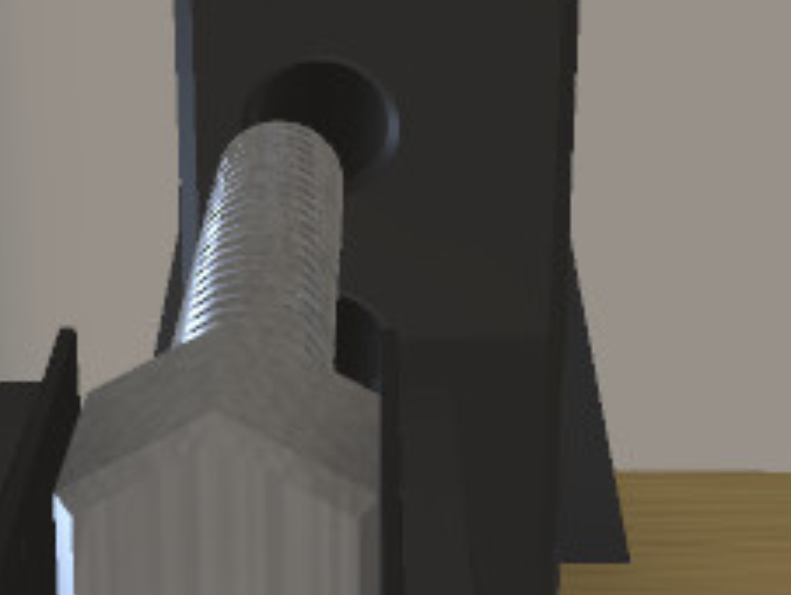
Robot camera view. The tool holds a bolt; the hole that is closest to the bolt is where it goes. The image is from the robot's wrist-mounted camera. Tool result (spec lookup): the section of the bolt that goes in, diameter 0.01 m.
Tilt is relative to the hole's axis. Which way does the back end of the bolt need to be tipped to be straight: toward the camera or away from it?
The back end needs to be tipped away from the camera.
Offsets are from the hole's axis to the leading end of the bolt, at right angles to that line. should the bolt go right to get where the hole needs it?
yes
